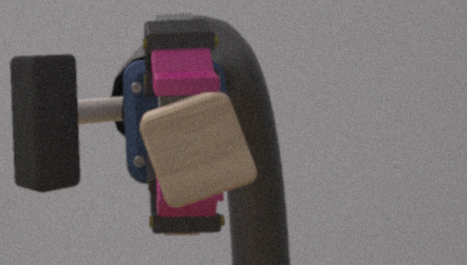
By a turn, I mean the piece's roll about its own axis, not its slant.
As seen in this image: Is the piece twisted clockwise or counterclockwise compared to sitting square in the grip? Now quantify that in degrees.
Counterclockwise, 18 degrees

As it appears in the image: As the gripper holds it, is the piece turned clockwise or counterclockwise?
Counterclockwise

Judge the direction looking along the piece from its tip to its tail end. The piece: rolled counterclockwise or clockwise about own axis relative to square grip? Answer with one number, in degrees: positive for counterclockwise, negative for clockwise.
18
